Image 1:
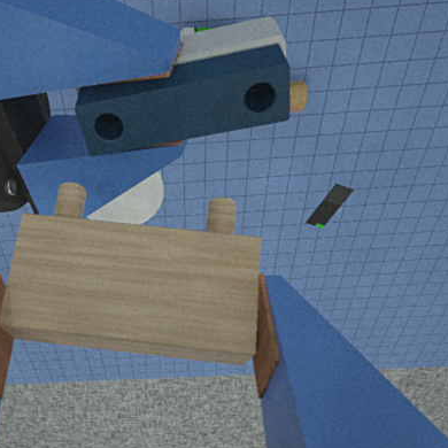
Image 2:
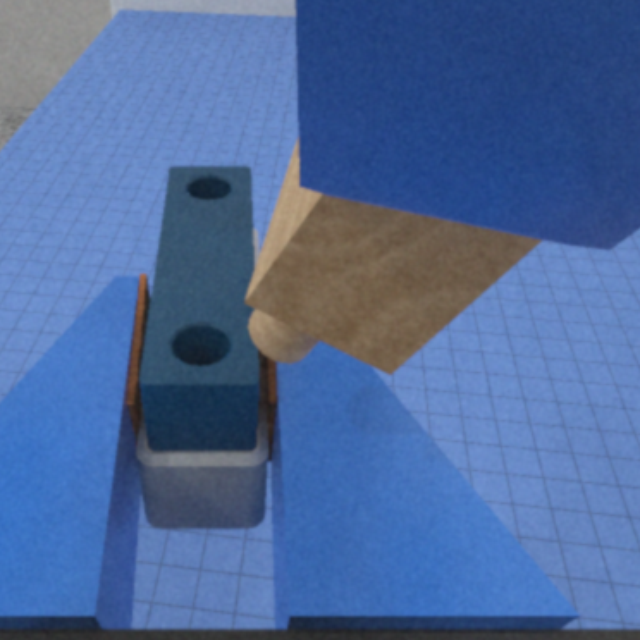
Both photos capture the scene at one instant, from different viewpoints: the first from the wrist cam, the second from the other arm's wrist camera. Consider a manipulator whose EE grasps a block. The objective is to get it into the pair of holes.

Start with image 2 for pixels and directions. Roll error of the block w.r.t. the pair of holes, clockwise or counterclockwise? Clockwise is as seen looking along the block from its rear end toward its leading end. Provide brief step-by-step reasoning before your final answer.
Across its leading end, its midline runs from (283, 210) to (331, 235)
Matched to the pair of holes, that would run from (282, 214) to (331, 231)
So it's rolled about 12° clockwise
So: Clockwise
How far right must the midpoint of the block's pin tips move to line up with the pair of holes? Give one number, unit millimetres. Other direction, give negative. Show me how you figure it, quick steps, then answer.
Leading end at (307, 223), pair of holes at (205, 254)
Gap along the axis ≈ 13.1 mm
Pushed straight in, it lands at (301, 305)
Its miss has a component of 96.0 px right
Scale that way ≈ 7.15 px/mm
Offset = 96.0 / 7.15 = 13.4 mm
So: -13.4
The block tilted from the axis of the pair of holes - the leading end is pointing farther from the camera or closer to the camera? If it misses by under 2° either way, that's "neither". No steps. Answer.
Farther
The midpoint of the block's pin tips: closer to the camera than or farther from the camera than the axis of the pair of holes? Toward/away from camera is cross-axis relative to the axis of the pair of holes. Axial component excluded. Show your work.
Image 2: leading end at (307, 223), pair of holes at (205, 254)
Image 1: leading end at (147, 195), pair of holes at (182, 113)
Let g be the gap along the axis, d the offset away from image 2's camera, and s the offset to the right in image 2
s ≈ 13.4 mm
In image 2 it looks 3.4 mm out along the axis: 0.81 g + 0.59 d - 0.05 s = 3.4
In image 1 it looks -10.4 mm across the axis (right is positive): 1.0 d + 0.05 s = -10.4
Solving: g = 13.1 mm, d = -11.1 mm
So: Closer
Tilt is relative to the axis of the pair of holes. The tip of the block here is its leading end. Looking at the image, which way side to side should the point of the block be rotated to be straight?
Right
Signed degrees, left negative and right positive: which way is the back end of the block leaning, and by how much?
+24°
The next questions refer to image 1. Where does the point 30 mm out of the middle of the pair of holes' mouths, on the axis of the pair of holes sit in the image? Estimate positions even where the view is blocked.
(187, 182)
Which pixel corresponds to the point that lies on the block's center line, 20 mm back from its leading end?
(137, 269)
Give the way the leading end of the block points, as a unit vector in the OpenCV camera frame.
[0.12, -0.94, 0.31]
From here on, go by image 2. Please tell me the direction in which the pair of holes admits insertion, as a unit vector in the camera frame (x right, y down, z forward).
[0.00, 0.78, 0.63]
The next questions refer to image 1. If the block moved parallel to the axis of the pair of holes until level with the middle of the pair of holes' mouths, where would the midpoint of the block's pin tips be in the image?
(147, 166)
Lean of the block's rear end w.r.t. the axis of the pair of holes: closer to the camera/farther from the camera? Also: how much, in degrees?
25° farther
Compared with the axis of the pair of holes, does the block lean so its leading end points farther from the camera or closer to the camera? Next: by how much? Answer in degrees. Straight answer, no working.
25° closer
